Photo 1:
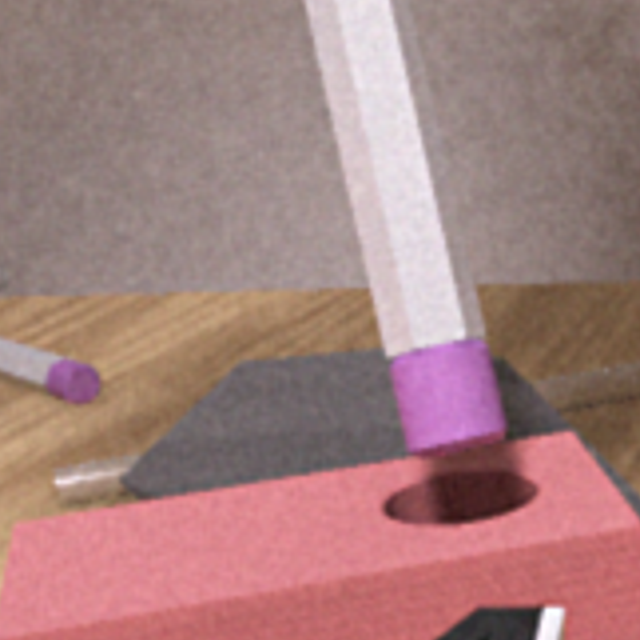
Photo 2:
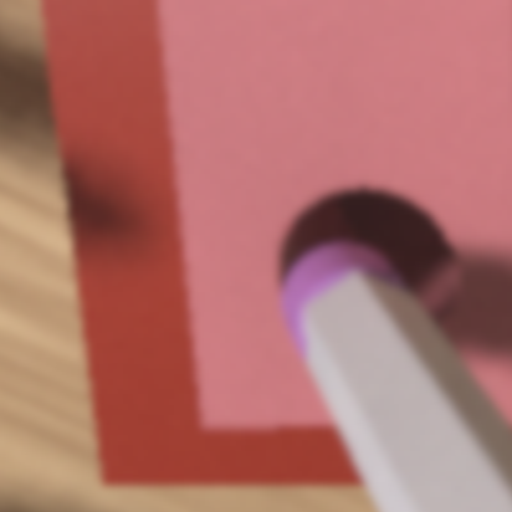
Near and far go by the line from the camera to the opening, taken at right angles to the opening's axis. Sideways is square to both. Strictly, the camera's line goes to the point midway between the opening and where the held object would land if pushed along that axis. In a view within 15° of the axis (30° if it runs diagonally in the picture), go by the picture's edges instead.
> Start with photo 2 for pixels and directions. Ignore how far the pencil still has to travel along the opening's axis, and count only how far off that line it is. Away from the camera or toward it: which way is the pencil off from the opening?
away
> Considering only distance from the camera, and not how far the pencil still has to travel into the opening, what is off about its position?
It is too far from the camera
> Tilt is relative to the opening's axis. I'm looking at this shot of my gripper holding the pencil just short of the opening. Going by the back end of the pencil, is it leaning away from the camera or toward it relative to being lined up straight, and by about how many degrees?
Toward the camera, 13°
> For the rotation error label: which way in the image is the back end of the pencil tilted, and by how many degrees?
Right, 15°
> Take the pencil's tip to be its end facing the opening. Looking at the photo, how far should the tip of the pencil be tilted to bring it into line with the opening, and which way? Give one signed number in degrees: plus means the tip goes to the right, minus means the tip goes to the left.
15°
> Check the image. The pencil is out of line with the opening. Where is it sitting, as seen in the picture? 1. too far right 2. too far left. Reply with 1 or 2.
2
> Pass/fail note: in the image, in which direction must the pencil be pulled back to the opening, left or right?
Right
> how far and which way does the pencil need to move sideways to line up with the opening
1.3 mm right
